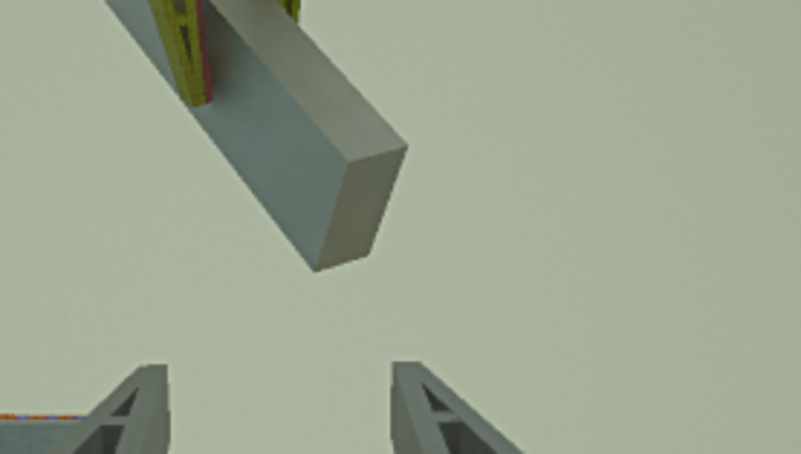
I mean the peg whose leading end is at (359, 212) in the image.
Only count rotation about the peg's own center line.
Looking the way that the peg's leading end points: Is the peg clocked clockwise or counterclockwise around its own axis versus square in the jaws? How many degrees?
4° counterclockwise
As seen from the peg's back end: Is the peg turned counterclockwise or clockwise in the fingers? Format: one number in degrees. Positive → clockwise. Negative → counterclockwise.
-4
